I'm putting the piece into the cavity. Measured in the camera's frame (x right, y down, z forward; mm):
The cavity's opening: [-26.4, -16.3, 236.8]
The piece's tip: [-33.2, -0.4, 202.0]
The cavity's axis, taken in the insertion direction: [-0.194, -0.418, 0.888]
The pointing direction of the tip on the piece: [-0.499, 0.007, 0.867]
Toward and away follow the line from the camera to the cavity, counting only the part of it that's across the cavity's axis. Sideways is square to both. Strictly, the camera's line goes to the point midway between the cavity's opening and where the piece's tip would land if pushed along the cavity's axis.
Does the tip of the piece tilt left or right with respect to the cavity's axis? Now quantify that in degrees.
left, 22°

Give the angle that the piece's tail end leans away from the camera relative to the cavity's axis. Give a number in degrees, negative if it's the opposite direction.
-21

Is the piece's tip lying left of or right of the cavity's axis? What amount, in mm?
left, 13.9 mm

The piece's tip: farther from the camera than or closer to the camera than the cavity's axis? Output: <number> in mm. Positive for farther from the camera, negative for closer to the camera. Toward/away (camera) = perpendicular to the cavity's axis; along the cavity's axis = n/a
-2.1
